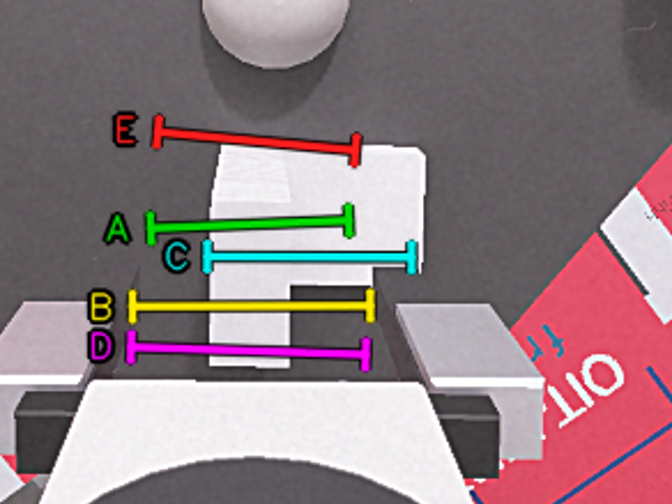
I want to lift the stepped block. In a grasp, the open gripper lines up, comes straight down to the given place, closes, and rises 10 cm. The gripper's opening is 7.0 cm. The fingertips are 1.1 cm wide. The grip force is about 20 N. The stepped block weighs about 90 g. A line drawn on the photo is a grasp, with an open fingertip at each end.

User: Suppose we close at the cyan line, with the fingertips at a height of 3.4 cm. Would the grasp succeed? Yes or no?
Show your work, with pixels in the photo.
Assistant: Open fingertips: [207, 256] and [411, 257]
Way in: clear.
The fingers overlap it by 2.1 cm from their tips.
Width at the pads: 2.3 cm
Once gripped, the pads press on it head-on.
Weight: about 90 g
Center of mass: [285, 230], 1.3 cm horizontally from the middle of where it's gripped
The pads can hold that.
Answer: Yes
